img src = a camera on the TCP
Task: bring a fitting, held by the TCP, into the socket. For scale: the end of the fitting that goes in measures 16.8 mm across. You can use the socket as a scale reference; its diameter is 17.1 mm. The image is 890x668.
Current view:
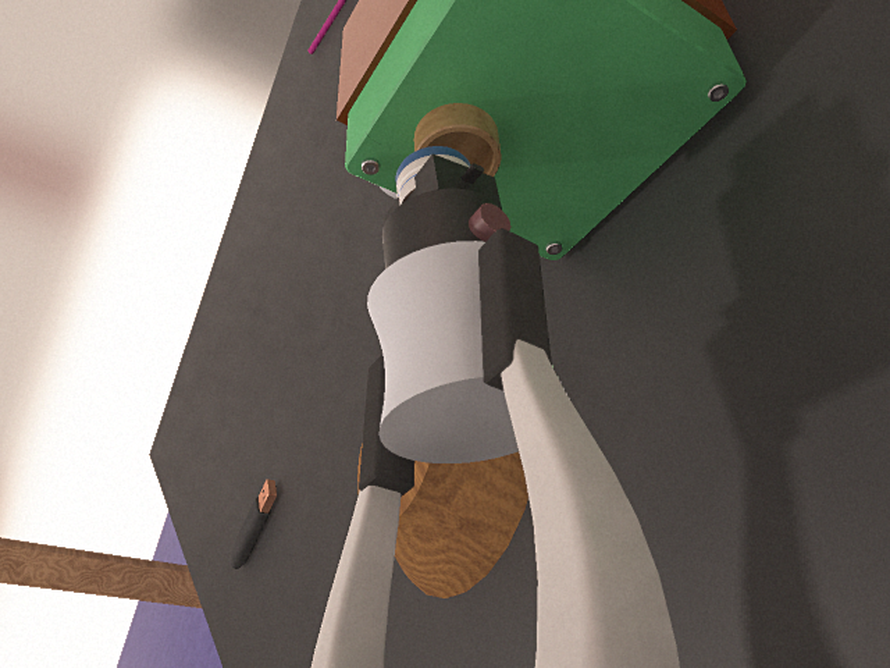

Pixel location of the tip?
(433, 173)

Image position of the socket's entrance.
(457, 161)

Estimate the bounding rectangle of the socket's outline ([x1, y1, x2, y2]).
[421, 131, 494, 189]

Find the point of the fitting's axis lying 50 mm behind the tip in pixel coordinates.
(466, 370)

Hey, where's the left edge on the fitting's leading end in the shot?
(397, 178)

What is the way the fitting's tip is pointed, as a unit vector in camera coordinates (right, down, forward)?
[-0.13, -0.84, 0.53]

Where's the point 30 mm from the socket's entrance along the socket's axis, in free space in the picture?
(465, 256)

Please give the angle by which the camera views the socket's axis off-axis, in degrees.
40°

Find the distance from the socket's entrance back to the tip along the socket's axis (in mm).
10.2 mm

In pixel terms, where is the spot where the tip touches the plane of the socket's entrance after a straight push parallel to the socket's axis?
(432, 143)

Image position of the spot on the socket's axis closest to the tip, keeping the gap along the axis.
(460, 191)

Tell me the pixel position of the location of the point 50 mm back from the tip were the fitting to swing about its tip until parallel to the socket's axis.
(442, 361)

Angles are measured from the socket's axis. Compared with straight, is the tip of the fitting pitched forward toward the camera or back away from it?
The tip is pitched forward toward the camera.

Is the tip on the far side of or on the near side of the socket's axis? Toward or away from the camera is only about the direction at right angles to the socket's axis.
Near side

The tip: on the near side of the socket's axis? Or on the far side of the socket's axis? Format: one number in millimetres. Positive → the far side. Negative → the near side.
-5.6

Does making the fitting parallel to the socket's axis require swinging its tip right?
Yes

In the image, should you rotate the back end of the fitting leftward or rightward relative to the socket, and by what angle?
Leftward, 5°
